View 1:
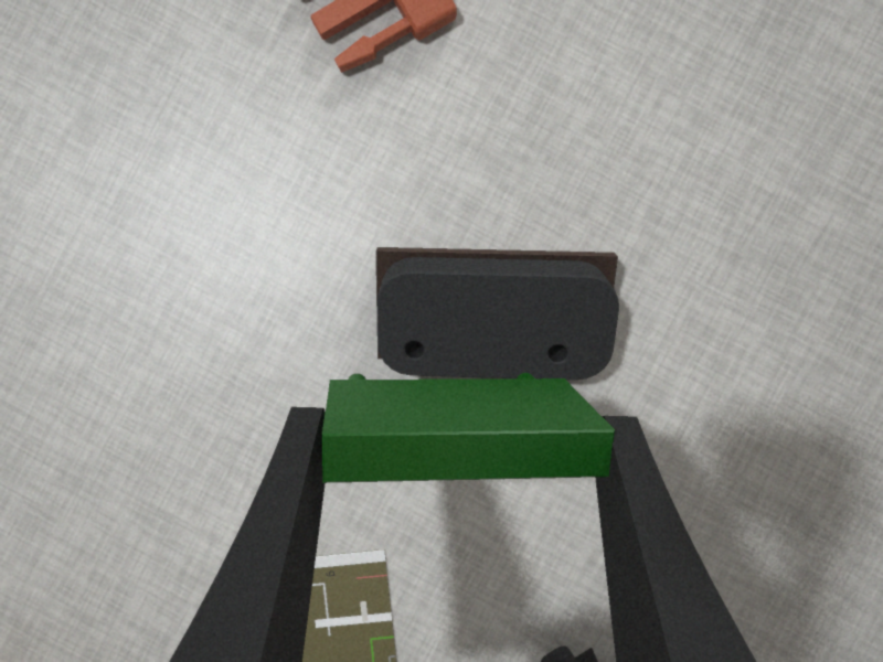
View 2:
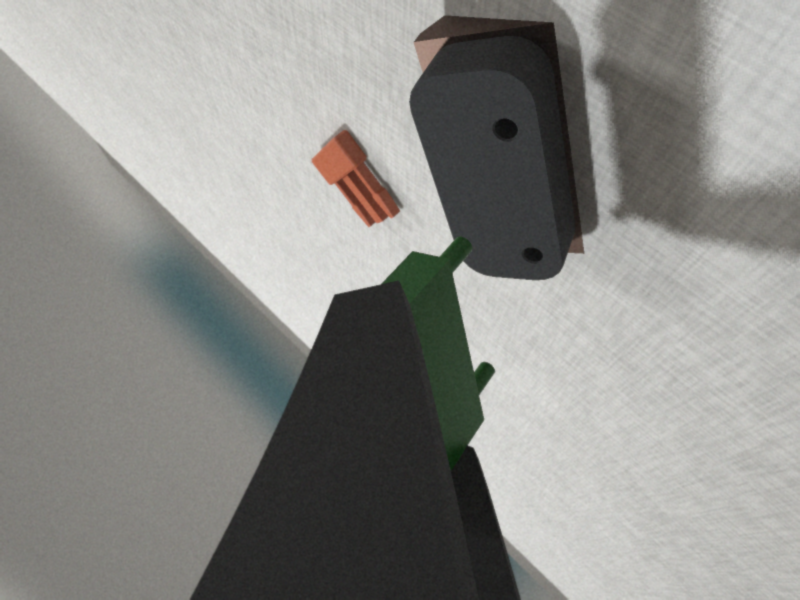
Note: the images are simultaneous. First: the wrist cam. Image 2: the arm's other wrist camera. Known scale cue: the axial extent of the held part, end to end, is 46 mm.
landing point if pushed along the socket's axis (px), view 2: (510, 233)
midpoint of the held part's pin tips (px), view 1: (442, 381)
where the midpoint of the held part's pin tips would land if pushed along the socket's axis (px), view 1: (443, 335)
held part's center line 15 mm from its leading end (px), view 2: (449, 347)

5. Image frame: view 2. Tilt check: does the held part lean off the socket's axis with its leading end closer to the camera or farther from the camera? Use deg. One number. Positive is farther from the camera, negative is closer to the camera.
+3

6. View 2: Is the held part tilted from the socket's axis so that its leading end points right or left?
right

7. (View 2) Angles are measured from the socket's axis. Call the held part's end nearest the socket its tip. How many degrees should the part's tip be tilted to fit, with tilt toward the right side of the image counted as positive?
-12°
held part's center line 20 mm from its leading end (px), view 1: (452, 408)
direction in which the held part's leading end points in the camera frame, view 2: [0.57, -0.62, 0.54]
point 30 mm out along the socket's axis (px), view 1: (491, 399)
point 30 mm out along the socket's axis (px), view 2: (487, 275)
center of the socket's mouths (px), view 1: (486, 352)
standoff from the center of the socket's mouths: 30.9 mm
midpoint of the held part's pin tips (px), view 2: (477, 310)
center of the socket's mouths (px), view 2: (520, 198)

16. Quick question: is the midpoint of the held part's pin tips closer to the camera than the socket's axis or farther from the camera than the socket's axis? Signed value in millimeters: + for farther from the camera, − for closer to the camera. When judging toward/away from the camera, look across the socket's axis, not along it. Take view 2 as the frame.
+14.4

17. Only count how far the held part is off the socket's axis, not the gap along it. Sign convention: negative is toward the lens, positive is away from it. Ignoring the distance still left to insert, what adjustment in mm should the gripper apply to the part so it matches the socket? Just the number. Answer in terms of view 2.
-14.4
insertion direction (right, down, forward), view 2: [0.40, -0.74, 0.54]

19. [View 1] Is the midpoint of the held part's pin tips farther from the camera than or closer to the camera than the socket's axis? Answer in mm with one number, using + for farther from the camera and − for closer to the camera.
-6.4
